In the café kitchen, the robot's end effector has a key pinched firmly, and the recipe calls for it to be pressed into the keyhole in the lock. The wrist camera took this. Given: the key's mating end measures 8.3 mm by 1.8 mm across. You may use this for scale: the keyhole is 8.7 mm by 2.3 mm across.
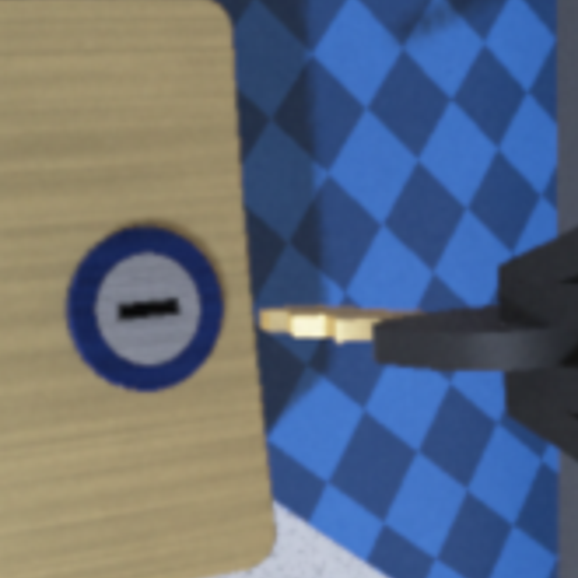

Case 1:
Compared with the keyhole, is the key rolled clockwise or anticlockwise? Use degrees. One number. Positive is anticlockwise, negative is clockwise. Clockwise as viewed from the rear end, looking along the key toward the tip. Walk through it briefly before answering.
Across its tip, its midline runs from [270, 308] to [271, 326]
Matched to the keyhole, that would run from [270, 308] to [271, 326]
So it's rolled about 0°
=> 0
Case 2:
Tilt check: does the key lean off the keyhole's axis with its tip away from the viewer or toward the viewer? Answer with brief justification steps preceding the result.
Tip at [271, 317]
30 mm back along its center line: [468, 331]
If it were straight, that would be at [413, 326]
The difference has a component of 57.9 px away from the viewer
At about 10.48 px/mm, that's 57.9 / 10.48 = 5.5 mm
Its rear end leans asin(5.5 / 30) = 11° that way, so its tip points toward the viewer
=> Toward
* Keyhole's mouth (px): [148, 309]
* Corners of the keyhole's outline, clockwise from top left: [116, 303], [178, 297], [180, 314], [118, 321]
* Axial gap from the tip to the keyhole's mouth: 42.1 mm
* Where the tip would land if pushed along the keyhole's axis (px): [148, 310]
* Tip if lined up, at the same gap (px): [270, 316]
